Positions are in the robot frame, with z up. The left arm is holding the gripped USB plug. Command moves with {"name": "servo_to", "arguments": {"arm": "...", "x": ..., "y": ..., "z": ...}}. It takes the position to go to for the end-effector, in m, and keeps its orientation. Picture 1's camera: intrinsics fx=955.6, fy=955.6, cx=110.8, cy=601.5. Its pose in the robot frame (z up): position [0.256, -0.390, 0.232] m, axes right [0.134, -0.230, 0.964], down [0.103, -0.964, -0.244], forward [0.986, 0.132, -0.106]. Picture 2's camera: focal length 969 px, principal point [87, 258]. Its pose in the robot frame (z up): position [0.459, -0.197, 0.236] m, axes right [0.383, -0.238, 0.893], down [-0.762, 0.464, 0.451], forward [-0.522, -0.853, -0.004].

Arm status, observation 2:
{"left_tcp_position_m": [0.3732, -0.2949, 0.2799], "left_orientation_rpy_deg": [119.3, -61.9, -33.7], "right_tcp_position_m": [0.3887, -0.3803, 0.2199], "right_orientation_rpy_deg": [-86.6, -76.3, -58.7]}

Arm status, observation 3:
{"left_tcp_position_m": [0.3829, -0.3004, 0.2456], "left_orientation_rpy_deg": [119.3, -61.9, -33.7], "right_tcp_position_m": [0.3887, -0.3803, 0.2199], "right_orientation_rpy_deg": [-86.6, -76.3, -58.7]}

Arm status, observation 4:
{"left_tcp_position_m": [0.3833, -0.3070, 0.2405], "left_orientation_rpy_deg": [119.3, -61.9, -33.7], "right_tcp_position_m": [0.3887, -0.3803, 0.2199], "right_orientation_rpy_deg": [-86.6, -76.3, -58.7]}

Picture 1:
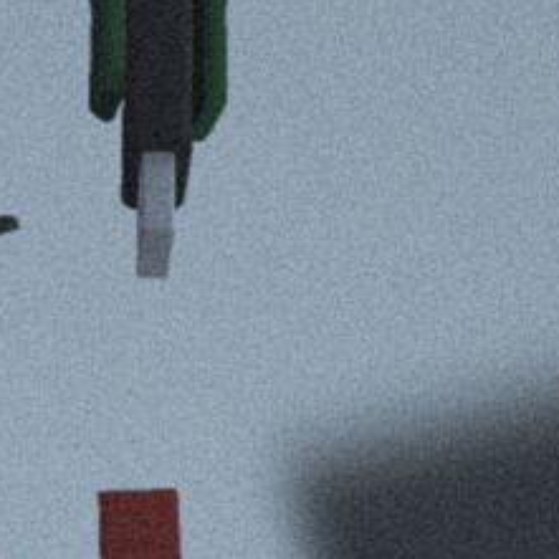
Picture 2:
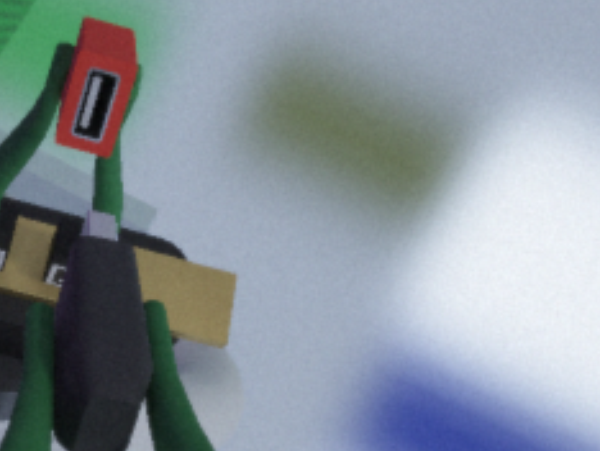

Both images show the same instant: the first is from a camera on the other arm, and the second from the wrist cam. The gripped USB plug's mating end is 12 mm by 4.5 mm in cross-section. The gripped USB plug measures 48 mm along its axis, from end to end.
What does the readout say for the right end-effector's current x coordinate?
0.3887 m
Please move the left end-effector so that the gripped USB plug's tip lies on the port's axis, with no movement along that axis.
{"name": "servo_to", "arguments": {"arm": "left", "x": 0.3943, "y": -0.3072, "z": 0.2356}}
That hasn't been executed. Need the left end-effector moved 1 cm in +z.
{"name": "servo_to", "arguments": {"arm": "left", "x": 0.3833, "y": -0.3070, "z": 0.2505}}
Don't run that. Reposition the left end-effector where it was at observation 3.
{"name": "servo_to", "arguments": {"arm": "left", "x": 0.3829, "y": -0.3004, "z": 0.2456}}
